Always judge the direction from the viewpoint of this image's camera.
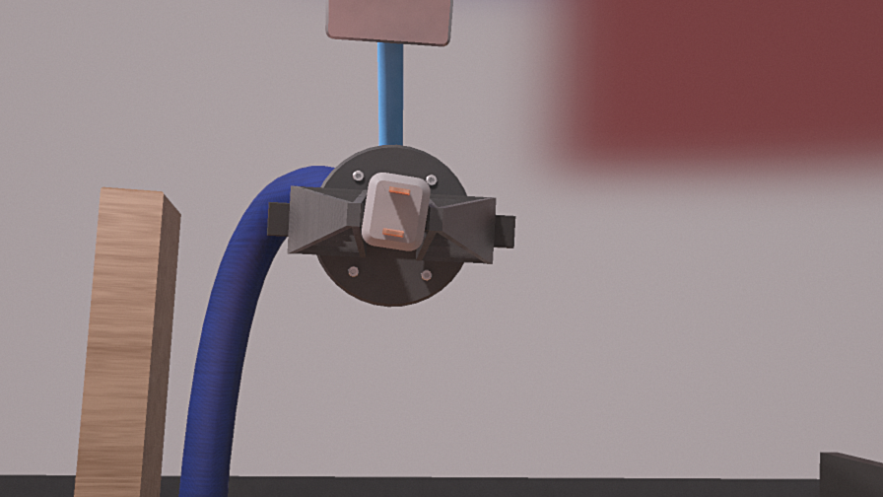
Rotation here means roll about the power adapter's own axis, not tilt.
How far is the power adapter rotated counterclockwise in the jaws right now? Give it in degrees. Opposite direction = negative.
-6

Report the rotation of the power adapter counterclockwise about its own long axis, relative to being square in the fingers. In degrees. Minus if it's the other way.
-6
